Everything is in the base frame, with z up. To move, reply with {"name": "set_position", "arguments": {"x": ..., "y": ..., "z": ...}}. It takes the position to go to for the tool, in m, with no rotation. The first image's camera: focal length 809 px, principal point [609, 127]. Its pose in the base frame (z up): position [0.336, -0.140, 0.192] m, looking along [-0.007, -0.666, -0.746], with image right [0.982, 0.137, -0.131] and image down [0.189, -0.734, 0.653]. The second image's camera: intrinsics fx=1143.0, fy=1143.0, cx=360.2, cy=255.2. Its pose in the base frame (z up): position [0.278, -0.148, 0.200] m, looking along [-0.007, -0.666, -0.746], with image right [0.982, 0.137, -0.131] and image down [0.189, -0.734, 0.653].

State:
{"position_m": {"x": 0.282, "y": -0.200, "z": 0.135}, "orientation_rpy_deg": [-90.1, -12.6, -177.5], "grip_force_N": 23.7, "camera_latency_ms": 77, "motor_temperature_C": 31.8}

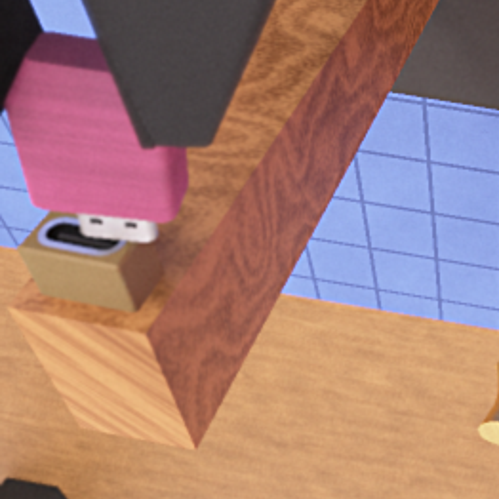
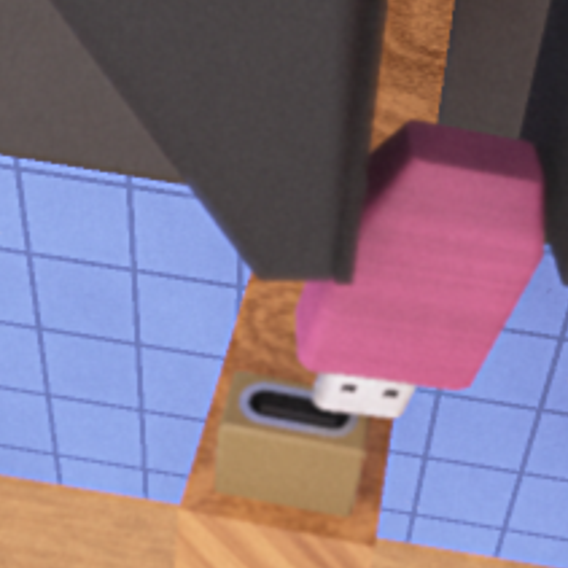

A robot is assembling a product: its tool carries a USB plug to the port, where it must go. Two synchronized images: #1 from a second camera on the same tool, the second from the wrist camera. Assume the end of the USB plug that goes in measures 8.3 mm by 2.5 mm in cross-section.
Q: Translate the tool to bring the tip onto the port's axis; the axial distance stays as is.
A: {"name": "set_position", "arguments": {"x": 0.277, "y": -0.200, "z": 0.135}}
